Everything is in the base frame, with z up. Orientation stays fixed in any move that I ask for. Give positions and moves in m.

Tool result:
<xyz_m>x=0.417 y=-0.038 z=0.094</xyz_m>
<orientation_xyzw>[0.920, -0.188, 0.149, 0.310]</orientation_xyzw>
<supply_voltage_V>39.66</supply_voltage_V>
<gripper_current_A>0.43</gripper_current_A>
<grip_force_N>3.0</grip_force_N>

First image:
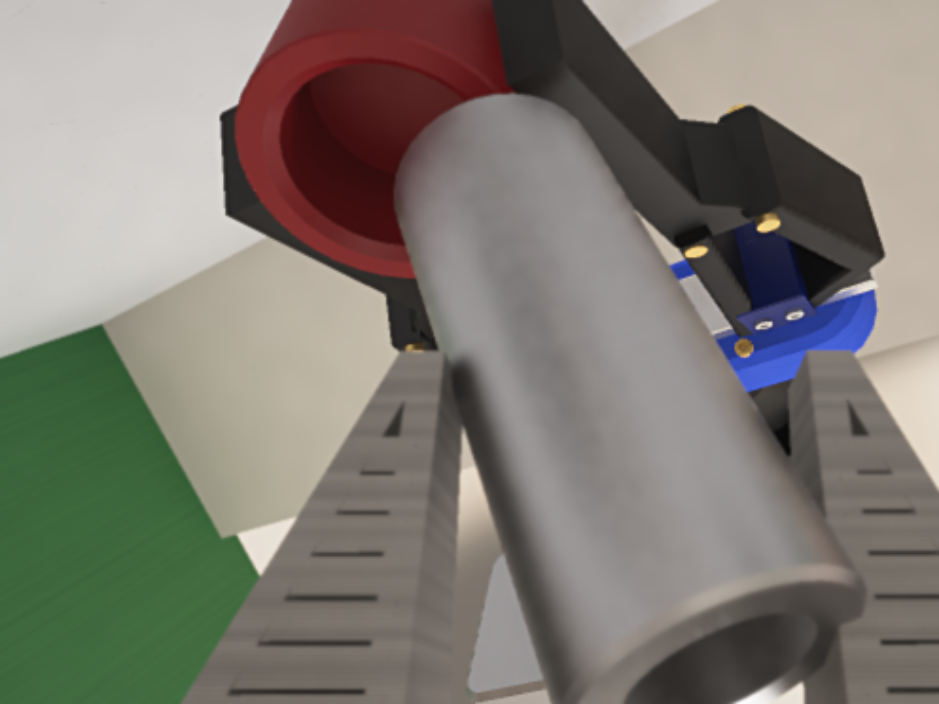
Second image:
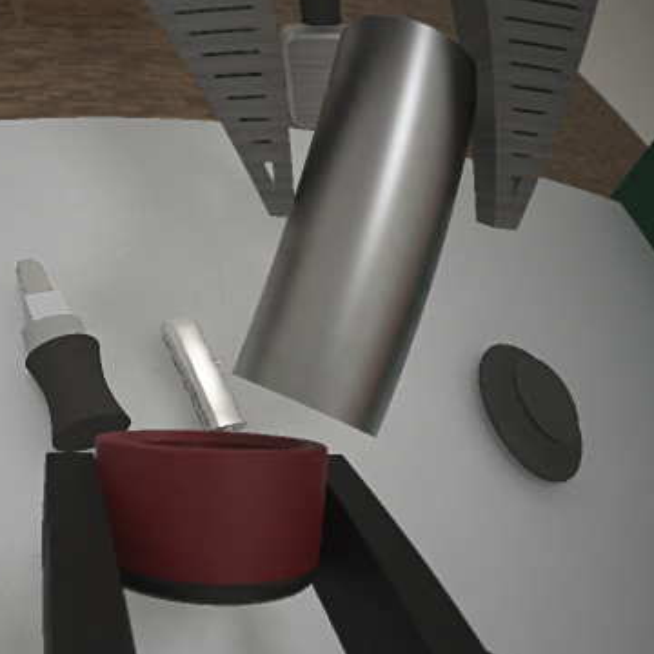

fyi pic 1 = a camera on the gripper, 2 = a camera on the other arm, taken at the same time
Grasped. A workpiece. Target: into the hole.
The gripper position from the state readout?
x=0.417 y=-0.038 z=0.094

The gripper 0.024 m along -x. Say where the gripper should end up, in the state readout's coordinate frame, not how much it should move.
x=0.393 y=-0.038 z=0.094
